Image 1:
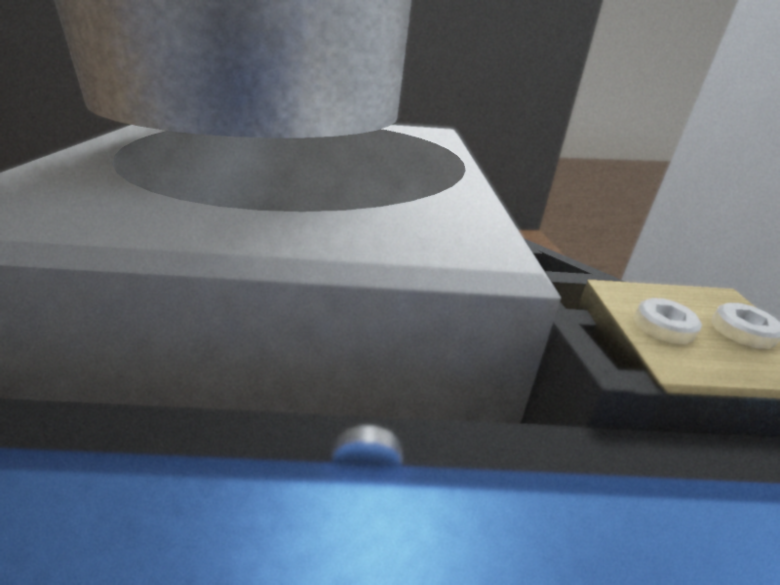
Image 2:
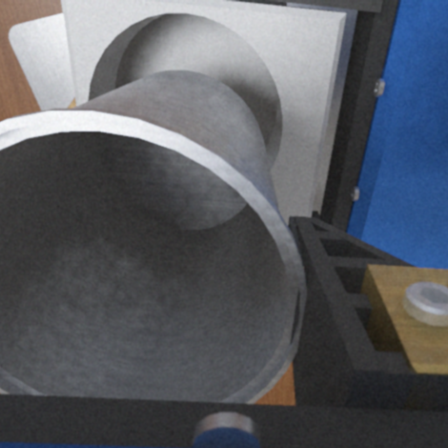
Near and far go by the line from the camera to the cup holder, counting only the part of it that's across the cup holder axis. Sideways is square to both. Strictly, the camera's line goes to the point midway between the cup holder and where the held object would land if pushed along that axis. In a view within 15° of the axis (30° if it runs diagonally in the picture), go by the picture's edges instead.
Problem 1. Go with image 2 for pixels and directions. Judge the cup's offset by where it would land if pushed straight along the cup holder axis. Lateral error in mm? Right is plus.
3.4 mm
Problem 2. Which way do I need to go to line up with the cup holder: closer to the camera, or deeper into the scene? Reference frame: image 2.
Closer to the camera.
